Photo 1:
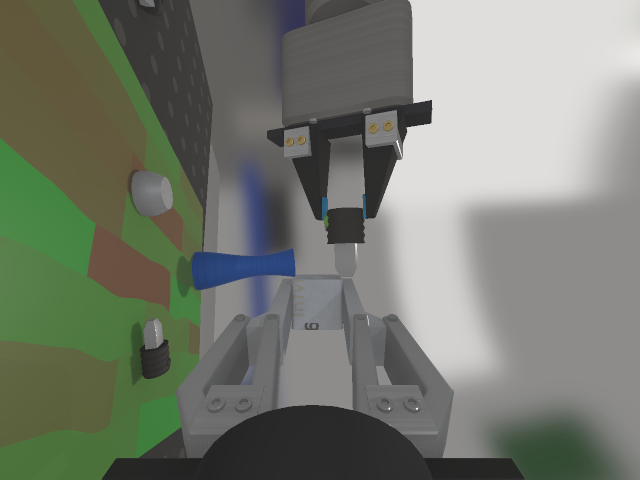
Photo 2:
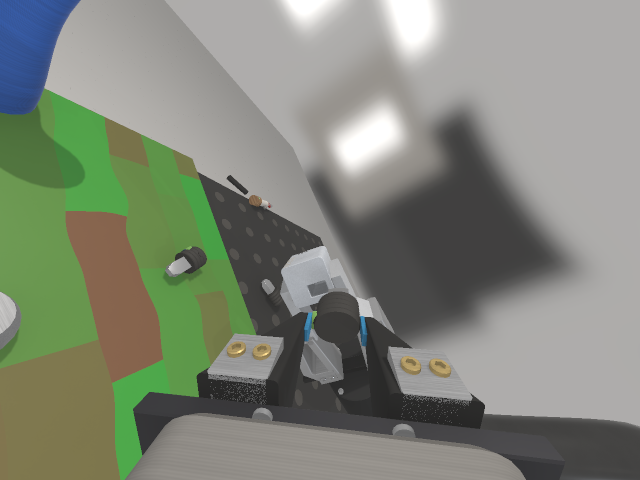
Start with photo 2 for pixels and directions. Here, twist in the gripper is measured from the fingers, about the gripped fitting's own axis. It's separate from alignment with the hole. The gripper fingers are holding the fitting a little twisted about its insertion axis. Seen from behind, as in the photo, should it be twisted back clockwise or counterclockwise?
Clockwise
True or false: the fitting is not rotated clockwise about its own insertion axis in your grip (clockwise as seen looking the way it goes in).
True
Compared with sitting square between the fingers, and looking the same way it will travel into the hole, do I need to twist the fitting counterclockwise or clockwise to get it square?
clockwise
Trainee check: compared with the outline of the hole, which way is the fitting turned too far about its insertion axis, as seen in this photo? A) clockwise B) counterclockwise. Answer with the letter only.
A
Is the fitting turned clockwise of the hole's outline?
Yes.
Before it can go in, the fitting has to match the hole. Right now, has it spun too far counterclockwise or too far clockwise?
clockwise
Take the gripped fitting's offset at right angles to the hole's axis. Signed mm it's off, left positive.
-14.4 mm
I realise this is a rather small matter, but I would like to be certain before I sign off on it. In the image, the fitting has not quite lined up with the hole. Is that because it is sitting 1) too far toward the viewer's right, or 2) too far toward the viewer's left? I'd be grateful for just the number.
1
